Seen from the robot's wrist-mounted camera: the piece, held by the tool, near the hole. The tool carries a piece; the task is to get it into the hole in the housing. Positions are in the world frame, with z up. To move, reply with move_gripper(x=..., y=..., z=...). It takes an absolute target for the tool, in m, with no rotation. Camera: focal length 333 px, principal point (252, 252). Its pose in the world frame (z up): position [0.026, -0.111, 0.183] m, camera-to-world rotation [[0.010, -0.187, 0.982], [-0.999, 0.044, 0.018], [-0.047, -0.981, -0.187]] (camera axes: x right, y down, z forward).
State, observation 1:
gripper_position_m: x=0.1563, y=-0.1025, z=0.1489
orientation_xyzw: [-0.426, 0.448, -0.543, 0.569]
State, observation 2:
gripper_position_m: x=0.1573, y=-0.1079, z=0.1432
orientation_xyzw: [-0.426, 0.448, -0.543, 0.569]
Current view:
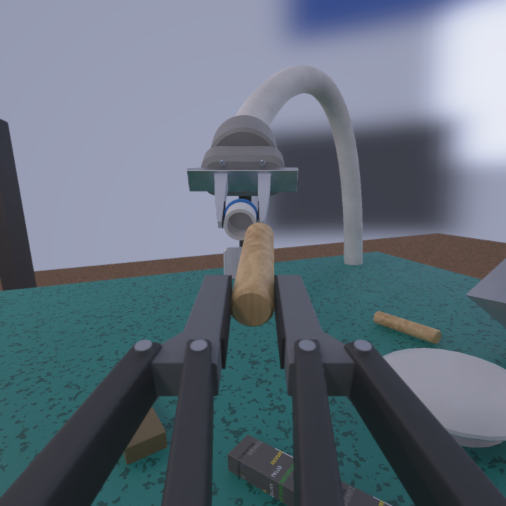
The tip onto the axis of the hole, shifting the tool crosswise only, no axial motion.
move_gripper(x=0.1575, y=-0.0954, z=0.1424)
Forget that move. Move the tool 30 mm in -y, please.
move_gripper(x=0.1573, y=-0.1379, z=0.1432)
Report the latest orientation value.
[-0.426, 0.448, -0.543, 0.569]
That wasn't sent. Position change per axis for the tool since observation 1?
x=0.0010, y=-0.0054, z=-0.0057
